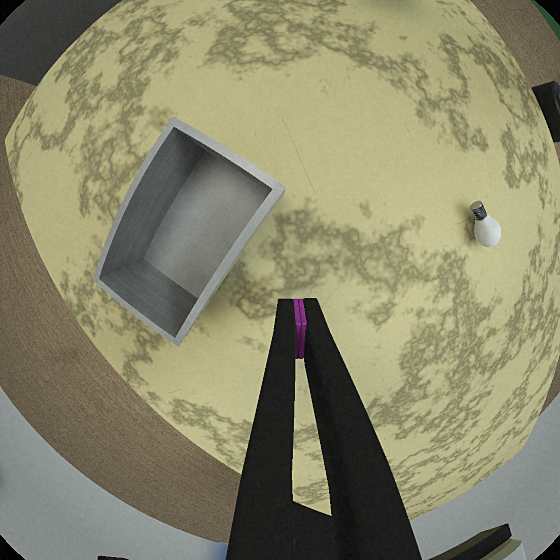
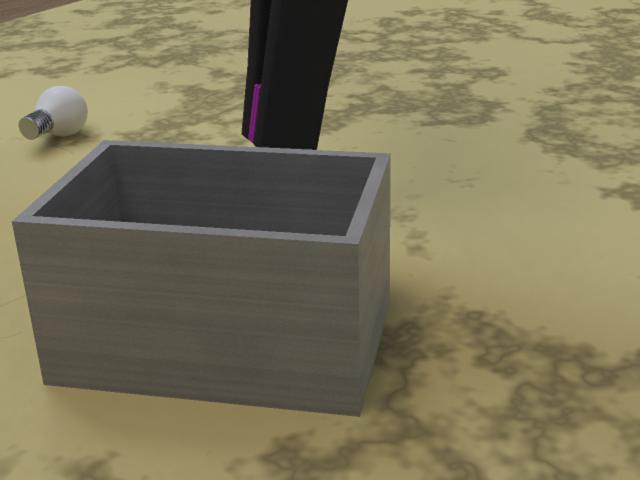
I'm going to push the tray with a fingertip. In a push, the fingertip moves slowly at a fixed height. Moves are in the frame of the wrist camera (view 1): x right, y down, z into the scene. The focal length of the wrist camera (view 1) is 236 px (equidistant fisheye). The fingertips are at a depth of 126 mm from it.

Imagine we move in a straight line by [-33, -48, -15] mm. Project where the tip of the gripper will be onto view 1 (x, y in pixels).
[230, 221]

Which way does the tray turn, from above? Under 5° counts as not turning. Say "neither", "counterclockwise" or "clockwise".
counterclockwise
